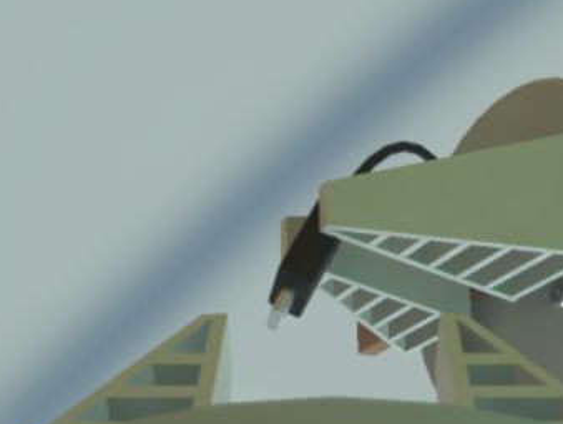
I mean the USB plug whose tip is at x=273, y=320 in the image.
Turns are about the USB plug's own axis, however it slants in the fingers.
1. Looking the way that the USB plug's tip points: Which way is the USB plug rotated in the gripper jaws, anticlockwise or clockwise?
clockwise
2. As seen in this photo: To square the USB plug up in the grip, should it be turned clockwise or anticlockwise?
clockwise
